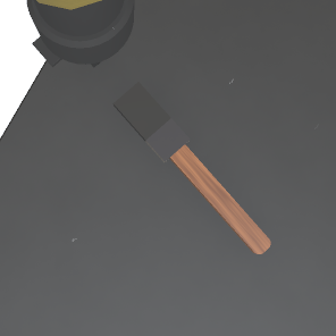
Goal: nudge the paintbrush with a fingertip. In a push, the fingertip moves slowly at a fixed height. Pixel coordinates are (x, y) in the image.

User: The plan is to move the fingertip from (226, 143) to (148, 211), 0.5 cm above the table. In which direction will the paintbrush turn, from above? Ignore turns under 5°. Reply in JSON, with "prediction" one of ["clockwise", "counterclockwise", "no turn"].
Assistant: {"prediction": "clockwise"}
